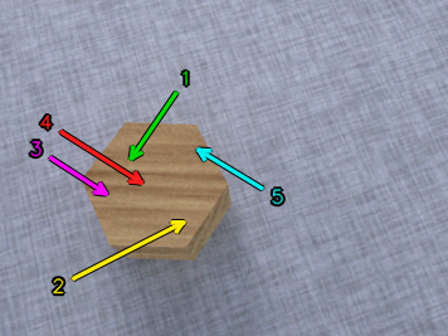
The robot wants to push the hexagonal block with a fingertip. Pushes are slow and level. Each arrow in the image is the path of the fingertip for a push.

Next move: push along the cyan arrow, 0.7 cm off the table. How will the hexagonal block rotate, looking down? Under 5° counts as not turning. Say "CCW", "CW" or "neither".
CCW
